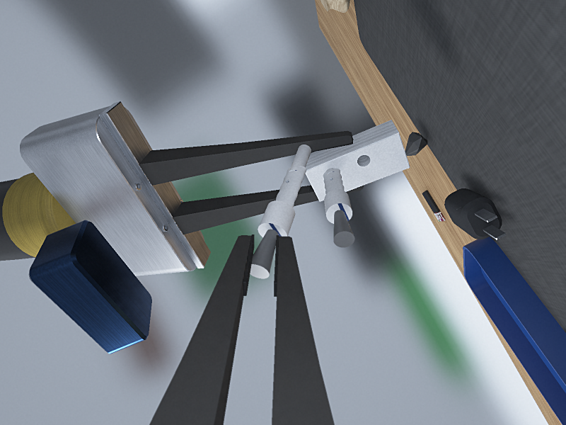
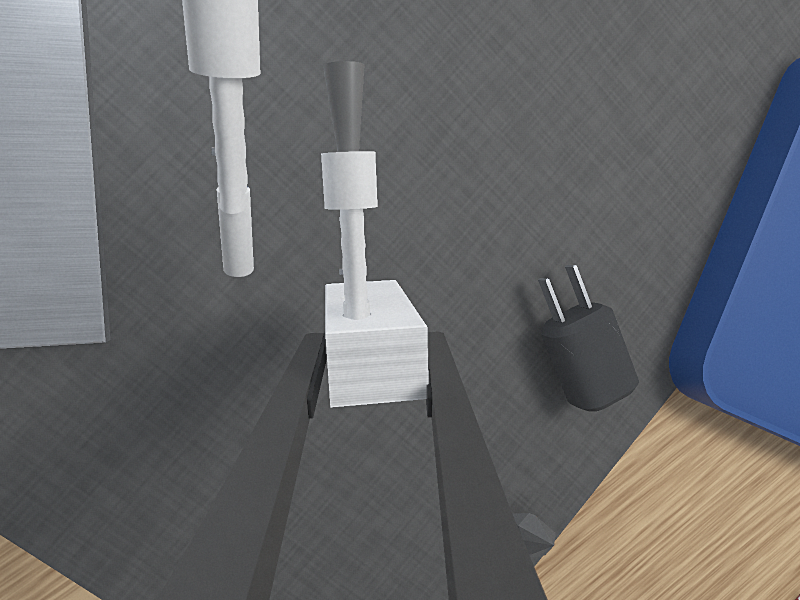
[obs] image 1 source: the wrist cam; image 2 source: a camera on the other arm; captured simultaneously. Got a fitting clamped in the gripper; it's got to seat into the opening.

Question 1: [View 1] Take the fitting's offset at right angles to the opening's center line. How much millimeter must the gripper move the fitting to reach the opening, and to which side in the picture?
26 mm to the right

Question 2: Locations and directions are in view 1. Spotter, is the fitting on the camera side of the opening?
Yes

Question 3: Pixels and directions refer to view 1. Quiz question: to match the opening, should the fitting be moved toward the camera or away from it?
Away from it

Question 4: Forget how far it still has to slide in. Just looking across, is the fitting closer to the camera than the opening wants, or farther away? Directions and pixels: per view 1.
closer

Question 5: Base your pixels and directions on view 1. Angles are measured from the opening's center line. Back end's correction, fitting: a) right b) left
a

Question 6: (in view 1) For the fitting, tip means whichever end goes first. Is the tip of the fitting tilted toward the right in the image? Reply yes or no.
yes

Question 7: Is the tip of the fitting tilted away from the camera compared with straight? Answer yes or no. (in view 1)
no
